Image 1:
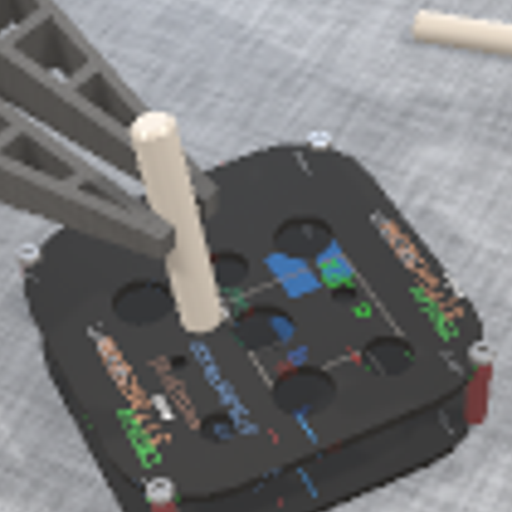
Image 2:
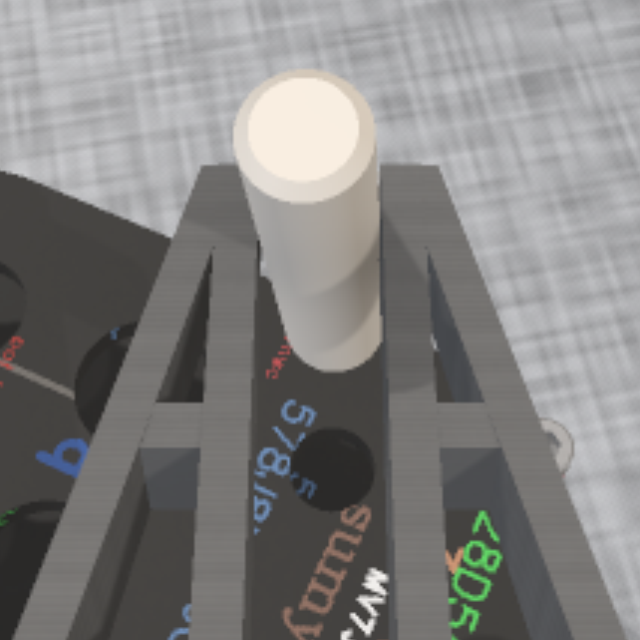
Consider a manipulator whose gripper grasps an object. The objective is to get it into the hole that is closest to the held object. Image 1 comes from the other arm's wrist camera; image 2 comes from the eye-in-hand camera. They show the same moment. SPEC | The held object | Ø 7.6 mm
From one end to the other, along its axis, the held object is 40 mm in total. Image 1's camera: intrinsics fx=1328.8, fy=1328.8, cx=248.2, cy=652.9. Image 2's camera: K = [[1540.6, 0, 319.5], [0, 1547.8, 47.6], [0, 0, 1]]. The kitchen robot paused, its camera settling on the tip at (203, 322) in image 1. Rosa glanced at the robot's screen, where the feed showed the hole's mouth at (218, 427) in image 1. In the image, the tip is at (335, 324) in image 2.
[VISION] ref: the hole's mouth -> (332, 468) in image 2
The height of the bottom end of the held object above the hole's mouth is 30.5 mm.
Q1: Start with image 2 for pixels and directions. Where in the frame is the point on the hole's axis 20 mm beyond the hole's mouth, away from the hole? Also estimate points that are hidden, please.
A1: (333, 380)
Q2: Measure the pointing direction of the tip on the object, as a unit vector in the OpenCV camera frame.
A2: [0.05, 0.42, 0.91]
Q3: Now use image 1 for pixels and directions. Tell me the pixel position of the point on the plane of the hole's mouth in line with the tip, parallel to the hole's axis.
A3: (218, 427)
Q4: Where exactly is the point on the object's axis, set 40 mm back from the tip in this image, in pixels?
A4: (152, 123)
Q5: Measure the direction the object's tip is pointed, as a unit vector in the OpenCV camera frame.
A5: [0.18, 0.61, 0.77]
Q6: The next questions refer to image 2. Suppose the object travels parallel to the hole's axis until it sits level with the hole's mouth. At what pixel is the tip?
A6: (332, 469)
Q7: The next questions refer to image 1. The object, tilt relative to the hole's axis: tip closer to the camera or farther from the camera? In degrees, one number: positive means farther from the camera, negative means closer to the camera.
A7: -10
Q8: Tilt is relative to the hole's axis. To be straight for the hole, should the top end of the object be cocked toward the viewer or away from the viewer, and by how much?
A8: Toward the viewer, 10°
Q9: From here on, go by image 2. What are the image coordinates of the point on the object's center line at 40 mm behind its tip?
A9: (303, 131)
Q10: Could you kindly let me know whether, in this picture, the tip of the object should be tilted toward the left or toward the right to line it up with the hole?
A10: The tip should be tilted toward the left.
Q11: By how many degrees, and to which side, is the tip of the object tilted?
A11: 3° to the right
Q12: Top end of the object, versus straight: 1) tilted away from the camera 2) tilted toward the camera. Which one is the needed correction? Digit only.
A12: 1
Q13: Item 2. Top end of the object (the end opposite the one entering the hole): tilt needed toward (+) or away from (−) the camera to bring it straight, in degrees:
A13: -11°
